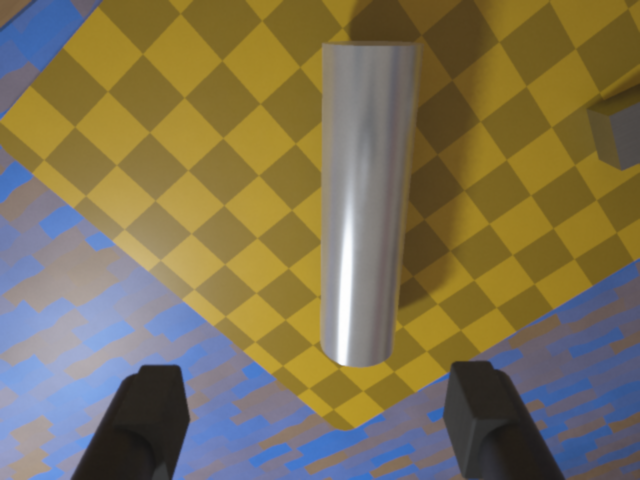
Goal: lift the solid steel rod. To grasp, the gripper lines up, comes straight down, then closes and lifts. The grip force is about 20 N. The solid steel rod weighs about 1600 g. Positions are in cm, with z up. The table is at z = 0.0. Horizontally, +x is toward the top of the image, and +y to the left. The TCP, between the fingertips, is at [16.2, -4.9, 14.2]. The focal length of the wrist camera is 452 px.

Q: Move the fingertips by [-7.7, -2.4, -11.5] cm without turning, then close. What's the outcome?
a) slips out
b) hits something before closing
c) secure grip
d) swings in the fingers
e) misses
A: a

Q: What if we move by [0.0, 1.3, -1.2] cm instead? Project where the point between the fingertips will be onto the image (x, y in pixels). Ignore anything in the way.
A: [269, 357]

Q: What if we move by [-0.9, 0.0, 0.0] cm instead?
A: [316, 417]

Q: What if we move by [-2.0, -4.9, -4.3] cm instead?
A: [455, 342]

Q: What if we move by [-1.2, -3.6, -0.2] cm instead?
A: [457, 418]

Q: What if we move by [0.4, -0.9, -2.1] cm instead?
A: [348, 327]

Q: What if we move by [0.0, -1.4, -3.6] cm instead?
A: [359, 306]

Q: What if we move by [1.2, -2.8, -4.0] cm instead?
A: [406, 266]
